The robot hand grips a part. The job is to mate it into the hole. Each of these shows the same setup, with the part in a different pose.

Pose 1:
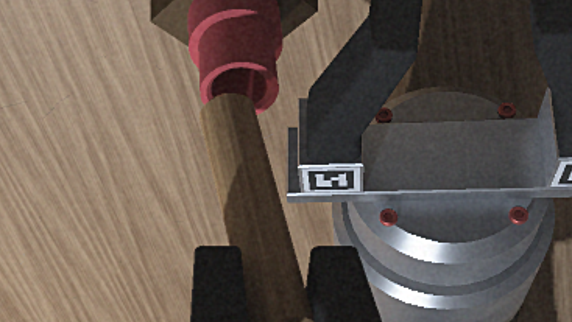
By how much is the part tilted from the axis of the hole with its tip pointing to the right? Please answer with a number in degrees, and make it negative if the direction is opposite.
-8.6
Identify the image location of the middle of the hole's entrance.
[239, 91]
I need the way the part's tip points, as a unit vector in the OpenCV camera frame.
[-0.15, -0.82, 0.55]

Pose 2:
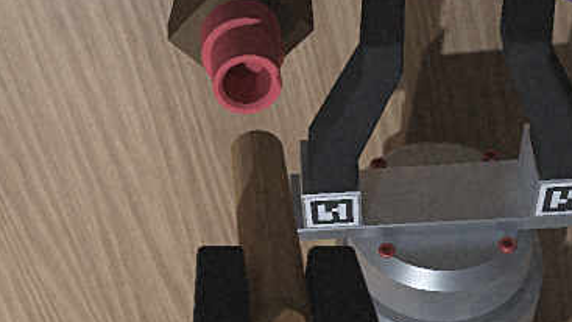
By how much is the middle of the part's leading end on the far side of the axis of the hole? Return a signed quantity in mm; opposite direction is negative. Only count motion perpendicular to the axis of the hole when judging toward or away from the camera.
0.0
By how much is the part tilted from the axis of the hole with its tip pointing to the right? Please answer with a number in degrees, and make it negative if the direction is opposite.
0.0
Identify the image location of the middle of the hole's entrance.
[247, 85]
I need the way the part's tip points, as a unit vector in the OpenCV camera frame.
[0.02, -0.61, 0.79]
